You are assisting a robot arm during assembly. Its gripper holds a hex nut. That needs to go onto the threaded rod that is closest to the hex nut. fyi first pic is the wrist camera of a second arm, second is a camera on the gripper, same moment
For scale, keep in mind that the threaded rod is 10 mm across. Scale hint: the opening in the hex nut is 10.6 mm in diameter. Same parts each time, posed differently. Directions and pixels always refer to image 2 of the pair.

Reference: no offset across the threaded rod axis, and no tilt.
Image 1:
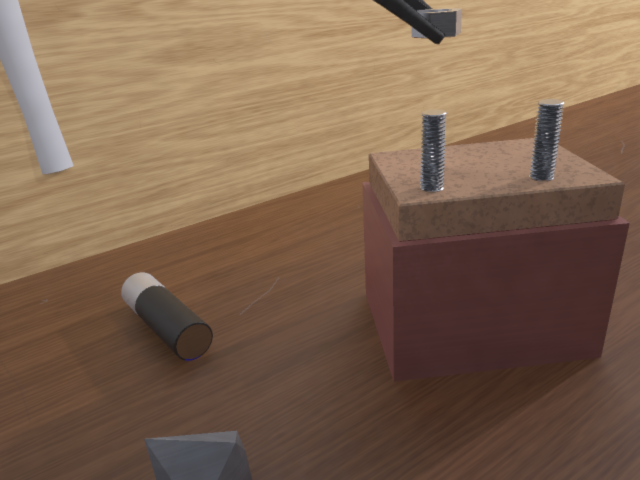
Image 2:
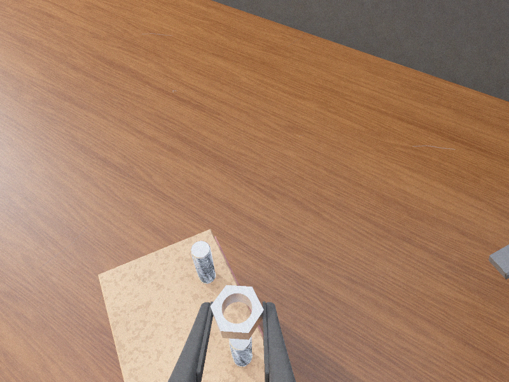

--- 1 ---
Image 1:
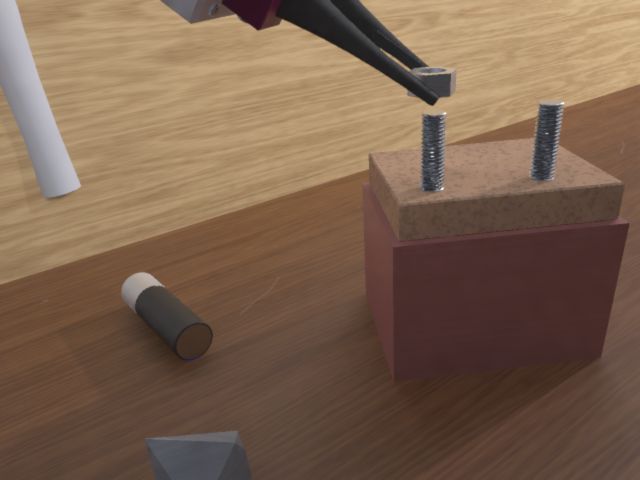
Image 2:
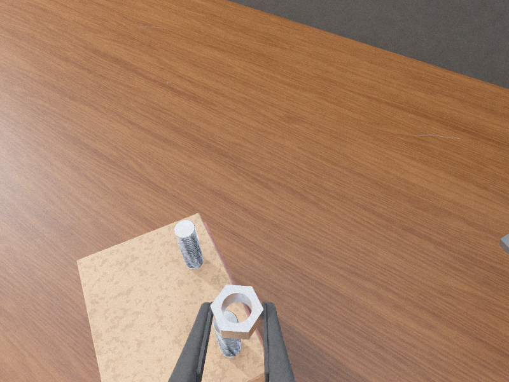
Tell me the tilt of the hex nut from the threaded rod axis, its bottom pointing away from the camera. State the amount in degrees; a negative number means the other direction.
0

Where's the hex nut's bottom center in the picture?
[237, 316]
